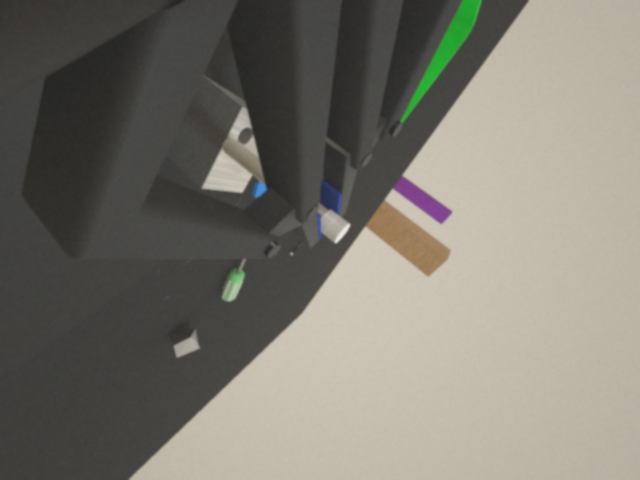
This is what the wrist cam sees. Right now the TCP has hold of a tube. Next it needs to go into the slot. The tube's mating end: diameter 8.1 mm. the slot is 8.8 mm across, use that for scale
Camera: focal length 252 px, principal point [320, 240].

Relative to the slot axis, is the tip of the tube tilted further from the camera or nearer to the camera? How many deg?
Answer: 0°
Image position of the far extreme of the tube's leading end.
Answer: [233, 148]
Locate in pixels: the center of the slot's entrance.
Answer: [245, 136]
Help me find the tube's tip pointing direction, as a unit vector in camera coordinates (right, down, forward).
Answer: [-0.76, -0.61, 0.22]
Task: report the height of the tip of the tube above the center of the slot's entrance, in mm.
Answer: 1.2 mm
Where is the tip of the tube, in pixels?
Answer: [228, 145]
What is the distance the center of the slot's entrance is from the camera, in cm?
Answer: 13.8 cm
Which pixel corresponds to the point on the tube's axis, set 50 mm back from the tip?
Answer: [309, 208]
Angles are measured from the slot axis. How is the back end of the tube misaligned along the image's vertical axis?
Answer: Tilted up
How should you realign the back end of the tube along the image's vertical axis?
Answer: Tilt it down
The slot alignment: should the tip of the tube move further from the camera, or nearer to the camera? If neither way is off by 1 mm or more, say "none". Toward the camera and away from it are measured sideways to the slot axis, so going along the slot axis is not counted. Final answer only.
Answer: Further
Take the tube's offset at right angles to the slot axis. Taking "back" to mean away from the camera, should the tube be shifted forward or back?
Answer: back
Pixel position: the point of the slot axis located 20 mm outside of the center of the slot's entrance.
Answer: [274, 159]
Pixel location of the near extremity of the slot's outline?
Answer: [241, 132]
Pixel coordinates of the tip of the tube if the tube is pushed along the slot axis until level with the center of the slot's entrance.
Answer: [227, 143]
